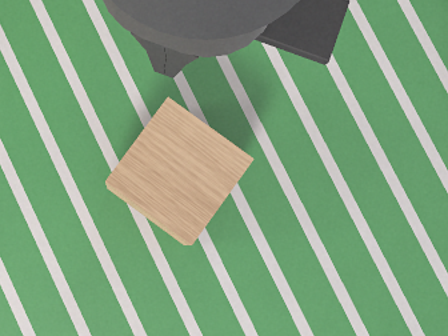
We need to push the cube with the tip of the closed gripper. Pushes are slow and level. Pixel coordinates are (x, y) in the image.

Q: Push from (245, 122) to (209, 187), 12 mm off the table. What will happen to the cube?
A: It slides, and turns clockwise by about 35° (seen from above).
